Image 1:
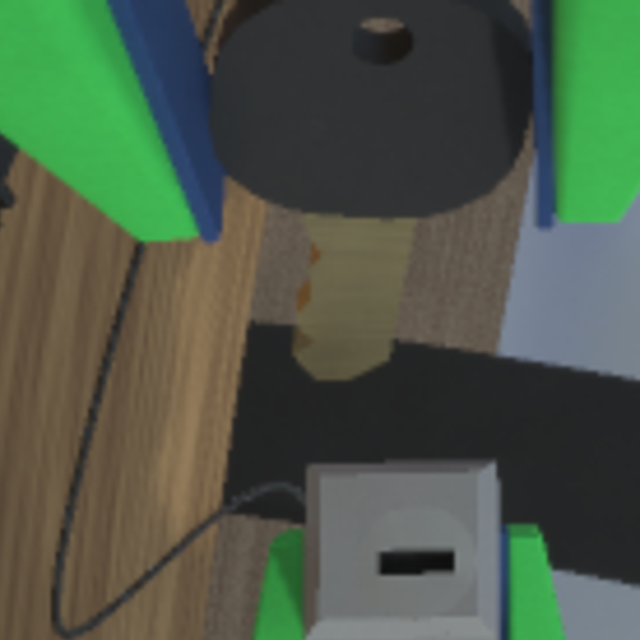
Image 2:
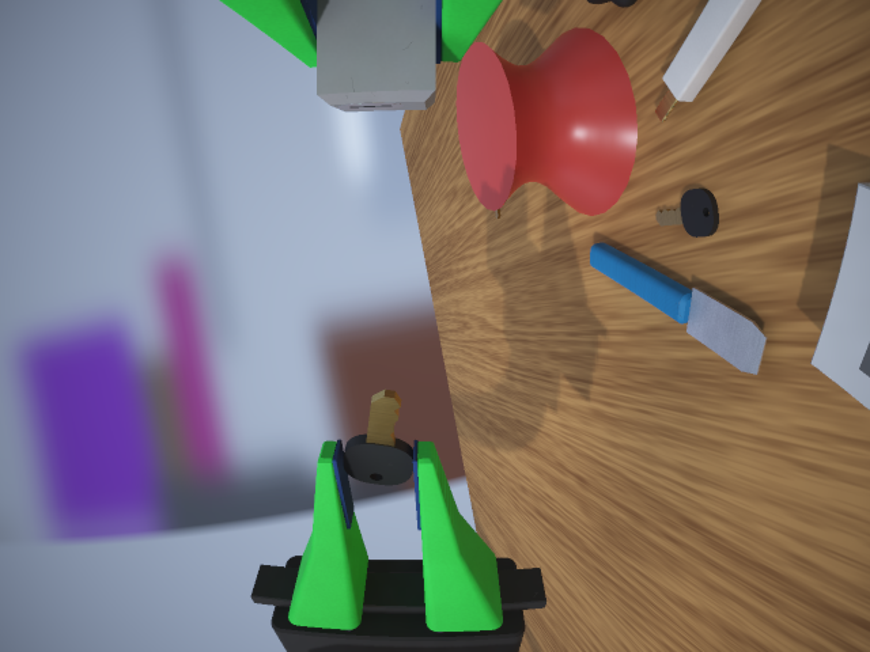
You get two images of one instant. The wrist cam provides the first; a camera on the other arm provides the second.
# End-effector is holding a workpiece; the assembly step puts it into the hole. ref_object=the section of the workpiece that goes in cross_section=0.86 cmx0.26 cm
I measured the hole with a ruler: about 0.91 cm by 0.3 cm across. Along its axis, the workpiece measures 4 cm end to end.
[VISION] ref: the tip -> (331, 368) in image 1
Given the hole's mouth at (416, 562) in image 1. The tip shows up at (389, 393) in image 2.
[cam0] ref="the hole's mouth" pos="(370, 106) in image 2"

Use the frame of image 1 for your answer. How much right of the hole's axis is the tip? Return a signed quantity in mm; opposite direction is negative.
-3

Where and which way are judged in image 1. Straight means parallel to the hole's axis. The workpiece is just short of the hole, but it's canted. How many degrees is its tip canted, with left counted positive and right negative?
+15°

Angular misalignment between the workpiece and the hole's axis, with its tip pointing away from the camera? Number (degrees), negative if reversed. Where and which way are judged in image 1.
-15

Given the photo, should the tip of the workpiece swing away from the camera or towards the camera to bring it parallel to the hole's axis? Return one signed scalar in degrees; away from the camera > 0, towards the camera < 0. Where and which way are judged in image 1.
15

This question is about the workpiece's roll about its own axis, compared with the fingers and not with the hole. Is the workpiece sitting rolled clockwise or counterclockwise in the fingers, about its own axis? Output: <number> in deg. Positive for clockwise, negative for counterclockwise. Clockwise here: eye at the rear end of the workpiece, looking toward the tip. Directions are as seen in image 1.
-2

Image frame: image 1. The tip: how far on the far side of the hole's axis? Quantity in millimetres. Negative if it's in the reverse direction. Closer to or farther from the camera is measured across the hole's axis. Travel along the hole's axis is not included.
0

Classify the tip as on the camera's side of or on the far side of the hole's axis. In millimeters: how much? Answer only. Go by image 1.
0 mm
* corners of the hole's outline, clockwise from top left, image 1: (378, 551), (454, 549), (453, 573), (378, 574)
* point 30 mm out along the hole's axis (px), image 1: (398, 489)
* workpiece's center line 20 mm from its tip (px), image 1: (355, 195)
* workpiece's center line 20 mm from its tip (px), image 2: (381, 441)
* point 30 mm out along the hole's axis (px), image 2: (373, 240)
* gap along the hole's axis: 68 mm
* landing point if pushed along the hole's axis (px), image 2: (381, 105)
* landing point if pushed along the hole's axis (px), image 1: (395, 571)
